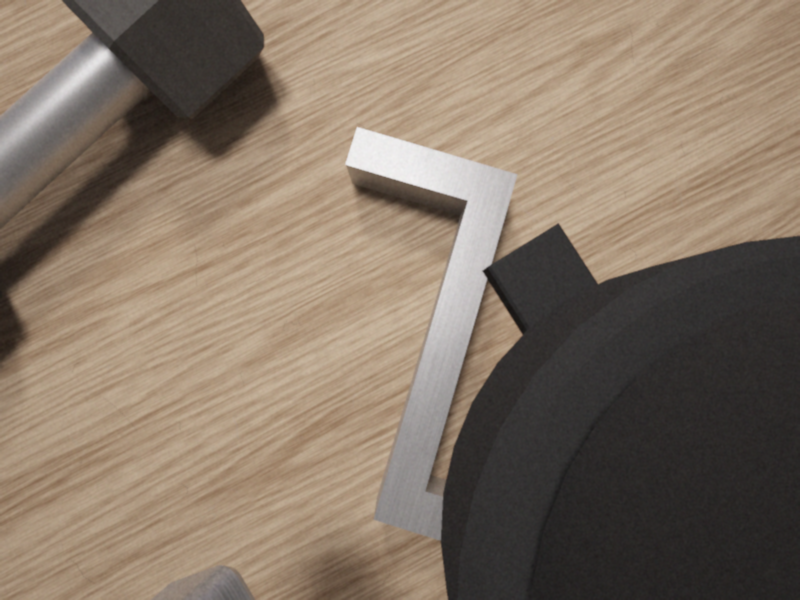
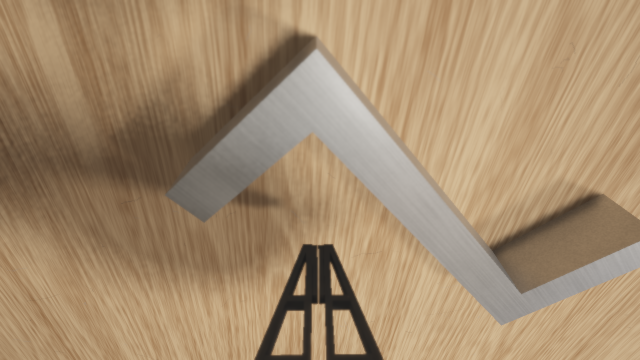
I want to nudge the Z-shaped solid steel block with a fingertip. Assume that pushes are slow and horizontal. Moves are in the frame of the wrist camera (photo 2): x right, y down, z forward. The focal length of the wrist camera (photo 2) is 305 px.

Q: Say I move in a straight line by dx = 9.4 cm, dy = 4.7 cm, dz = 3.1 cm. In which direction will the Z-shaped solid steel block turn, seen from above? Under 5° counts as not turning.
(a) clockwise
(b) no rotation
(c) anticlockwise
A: b

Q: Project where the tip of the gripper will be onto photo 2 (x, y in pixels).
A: [522, 334]
